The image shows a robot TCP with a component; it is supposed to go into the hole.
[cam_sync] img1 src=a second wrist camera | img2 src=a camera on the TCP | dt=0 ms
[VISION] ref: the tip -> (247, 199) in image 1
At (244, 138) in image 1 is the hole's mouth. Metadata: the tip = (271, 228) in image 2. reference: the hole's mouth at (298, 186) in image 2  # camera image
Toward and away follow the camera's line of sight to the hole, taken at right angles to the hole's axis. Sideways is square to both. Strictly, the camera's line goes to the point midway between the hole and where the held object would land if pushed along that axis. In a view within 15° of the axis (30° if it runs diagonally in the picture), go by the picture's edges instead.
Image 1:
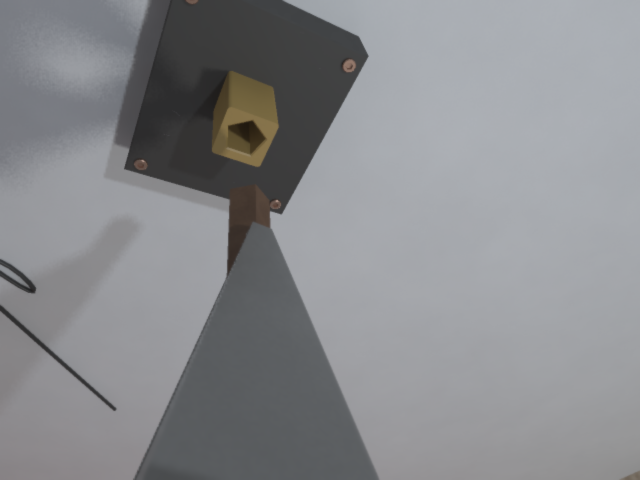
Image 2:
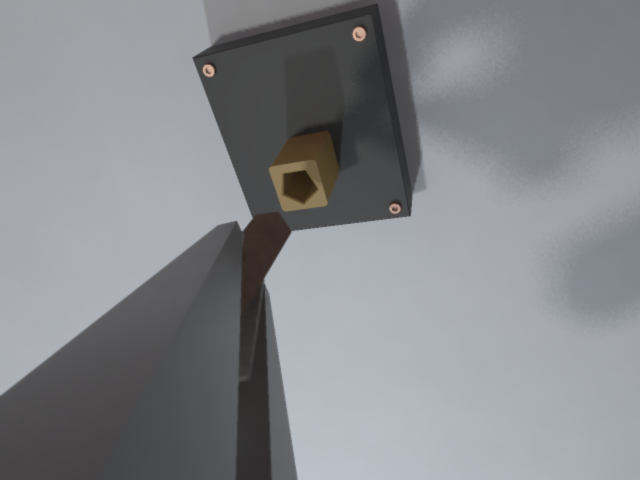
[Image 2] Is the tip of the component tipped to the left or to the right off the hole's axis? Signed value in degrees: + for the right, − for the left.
4
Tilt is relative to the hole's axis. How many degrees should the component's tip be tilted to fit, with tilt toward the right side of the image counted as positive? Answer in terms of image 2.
-4°
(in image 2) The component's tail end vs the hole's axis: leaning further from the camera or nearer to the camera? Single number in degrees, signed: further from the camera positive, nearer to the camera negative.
-4
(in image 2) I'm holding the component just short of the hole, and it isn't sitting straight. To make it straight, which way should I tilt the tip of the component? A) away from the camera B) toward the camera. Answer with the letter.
B
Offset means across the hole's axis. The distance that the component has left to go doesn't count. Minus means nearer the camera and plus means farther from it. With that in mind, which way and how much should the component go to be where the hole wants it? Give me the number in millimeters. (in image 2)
+0.8 mm
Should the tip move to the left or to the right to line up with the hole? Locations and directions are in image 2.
Right
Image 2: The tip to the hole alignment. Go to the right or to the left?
Right
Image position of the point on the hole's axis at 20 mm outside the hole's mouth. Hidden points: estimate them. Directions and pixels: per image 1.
(246, 173)
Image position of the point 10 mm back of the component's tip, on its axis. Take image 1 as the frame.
(247, 224)
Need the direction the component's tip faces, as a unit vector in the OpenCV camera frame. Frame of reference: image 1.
[-0.10, -0.74, 0.67]
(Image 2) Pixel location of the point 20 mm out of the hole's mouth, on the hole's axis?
(284, 215)
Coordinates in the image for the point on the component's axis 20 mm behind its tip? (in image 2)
(248, 262)
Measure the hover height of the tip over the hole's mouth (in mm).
30.3 mm
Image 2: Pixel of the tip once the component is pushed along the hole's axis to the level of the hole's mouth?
(295, 182)
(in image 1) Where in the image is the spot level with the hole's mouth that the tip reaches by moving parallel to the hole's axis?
(245, 143)
